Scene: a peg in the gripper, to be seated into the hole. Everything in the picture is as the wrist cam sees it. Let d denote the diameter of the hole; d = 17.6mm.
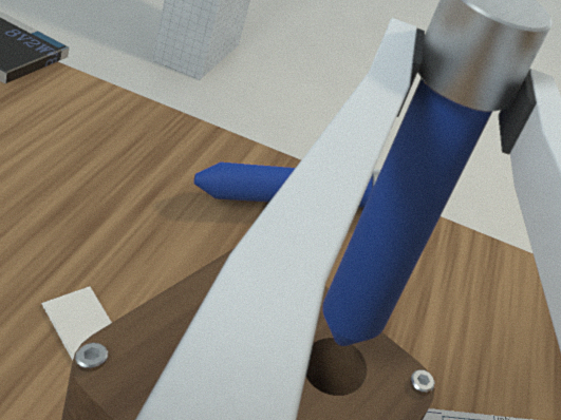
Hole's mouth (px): x=335, y=365
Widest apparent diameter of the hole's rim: 66 px
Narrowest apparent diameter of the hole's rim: 56 px
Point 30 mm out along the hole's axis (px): x=369, y=287
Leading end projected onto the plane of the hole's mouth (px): x=332, y=363
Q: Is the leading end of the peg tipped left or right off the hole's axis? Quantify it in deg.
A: 1° left
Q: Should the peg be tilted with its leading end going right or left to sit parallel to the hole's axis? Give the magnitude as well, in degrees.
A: 1° right
